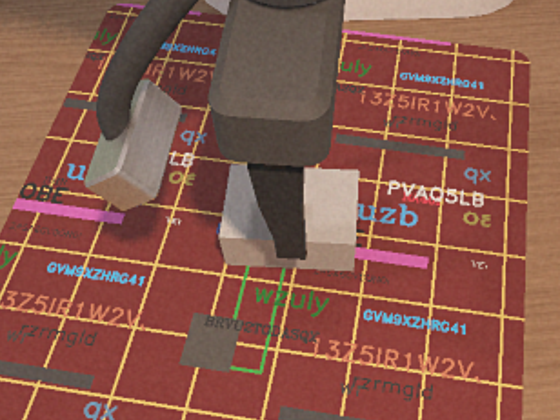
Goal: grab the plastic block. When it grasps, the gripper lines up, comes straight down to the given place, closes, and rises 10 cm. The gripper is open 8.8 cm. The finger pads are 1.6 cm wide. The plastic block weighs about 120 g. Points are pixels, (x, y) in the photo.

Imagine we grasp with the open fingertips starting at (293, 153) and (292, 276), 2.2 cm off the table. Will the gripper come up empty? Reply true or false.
false
